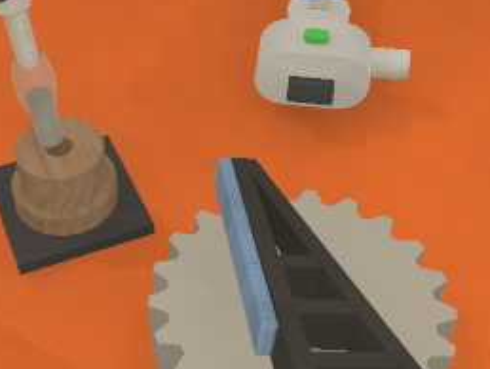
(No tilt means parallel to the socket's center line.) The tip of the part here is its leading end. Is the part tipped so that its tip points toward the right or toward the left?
Its tip points toward the right.
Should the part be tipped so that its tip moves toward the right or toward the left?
Its tip should move toward the left.
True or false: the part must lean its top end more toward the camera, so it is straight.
True
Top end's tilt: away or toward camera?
away
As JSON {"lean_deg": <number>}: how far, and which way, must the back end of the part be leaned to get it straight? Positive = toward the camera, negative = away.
{"lean_deg": 5}
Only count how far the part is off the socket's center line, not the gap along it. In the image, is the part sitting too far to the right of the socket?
No
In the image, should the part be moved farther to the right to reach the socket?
Yes
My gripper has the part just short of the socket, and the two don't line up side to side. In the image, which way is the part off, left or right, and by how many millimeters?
Left, 1.3 mm
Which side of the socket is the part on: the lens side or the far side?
the far side
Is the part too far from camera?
Yes
